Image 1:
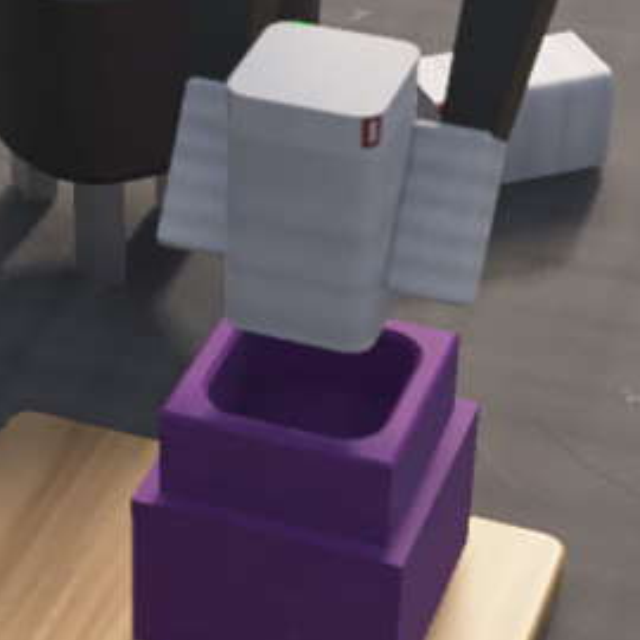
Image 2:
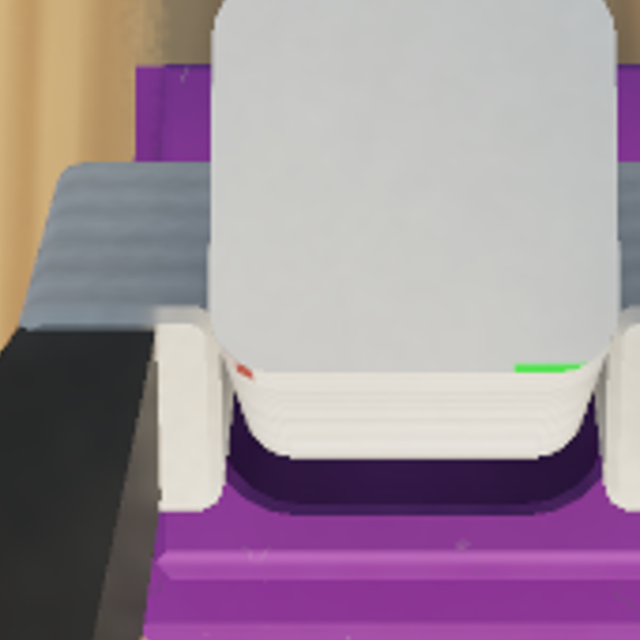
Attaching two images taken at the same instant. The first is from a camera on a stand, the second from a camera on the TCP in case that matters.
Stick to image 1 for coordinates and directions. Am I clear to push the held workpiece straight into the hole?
Yes. It's lined up and straight, so slide it straight in.
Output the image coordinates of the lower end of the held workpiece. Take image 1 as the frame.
(316, 298)
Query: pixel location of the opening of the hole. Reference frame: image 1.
(312, 370)
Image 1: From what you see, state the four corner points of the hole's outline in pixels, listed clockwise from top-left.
(256, 303), (427, 340), (373, 443), (194, 401)
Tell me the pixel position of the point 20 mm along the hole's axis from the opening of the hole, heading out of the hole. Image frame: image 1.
(319, 189)
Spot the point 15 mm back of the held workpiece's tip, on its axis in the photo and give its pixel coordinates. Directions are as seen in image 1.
(321, 159)
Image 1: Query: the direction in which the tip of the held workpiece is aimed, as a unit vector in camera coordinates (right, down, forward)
[0.02, 0.84, 0.54]
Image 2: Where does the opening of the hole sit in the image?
(412, 307)
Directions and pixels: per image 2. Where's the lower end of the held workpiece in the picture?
(414, 289)
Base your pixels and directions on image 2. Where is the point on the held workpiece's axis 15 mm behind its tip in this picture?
(414, 222)
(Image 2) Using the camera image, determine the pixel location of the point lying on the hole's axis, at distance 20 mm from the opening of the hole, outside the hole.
(411, 223)
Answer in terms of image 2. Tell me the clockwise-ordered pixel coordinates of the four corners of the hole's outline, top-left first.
(219, 117), (605, 116), (610, 502), (215, 502)
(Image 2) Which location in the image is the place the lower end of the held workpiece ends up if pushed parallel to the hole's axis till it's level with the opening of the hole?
(414, 318)
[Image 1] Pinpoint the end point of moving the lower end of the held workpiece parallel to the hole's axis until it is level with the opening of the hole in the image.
(313, 367)
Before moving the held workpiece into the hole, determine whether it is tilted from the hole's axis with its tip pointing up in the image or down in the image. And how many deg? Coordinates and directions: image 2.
0 deg
